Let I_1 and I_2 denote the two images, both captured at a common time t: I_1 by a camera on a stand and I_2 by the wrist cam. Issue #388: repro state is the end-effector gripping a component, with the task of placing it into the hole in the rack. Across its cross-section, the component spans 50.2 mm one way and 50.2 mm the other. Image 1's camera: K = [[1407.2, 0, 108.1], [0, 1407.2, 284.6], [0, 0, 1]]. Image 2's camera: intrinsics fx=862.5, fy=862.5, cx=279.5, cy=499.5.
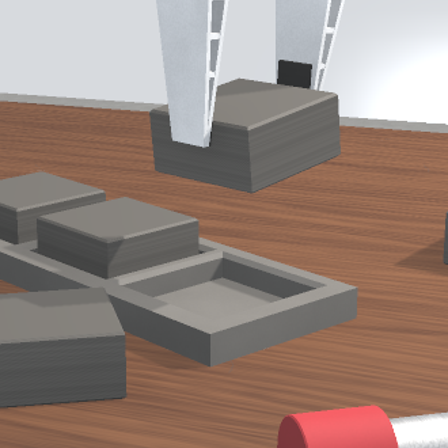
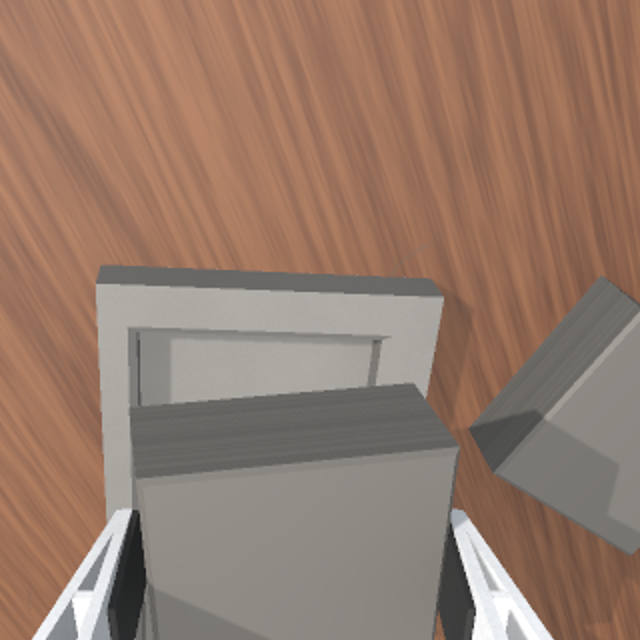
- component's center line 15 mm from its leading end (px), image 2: (289, 558)
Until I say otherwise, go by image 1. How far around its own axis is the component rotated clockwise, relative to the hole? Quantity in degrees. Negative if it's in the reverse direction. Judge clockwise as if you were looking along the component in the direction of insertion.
-4
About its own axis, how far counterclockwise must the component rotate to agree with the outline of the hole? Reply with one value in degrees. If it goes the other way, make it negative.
-4
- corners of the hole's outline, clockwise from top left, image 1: (118, 281), (222, 253), (320, 285), (213, 317)
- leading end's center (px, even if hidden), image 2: (274, 511)
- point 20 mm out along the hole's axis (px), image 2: (260, 490)
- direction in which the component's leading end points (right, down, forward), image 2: [-0.19, -0.54, 0.82]
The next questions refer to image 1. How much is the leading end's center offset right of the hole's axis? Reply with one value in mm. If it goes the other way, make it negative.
11.0
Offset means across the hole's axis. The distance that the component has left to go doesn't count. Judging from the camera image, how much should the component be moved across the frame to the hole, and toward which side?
11.0 mm toward the left
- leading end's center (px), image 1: (247, 164)
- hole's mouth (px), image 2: (255, 447)
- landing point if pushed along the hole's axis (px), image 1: (246, 292)
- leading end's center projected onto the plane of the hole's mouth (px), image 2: (257, 390)
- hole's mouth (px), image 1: (218, 283)
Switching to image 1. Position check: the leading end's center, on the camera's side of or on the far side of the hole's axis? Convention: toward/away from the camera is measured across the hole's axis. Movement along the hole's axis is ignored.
camera's side
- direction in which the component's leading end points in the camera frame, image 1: [0.10, 0.92, 0.38]
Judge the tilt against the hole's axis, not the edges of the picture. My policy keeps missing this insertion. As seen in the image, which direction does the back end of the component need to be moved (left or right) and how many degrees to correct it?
Right, 4 degrees
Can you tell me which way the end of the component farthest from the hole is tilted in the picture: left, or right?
Left
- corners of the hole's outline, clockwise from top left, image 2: (136, 335), (383, 343), (354, 541), (140, 539)
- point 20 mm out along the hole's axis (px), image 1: (218, 235)
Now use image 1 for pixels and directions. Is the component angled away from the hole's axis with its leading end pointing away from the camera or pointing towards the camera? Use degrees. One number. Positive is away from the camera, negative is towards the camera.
4
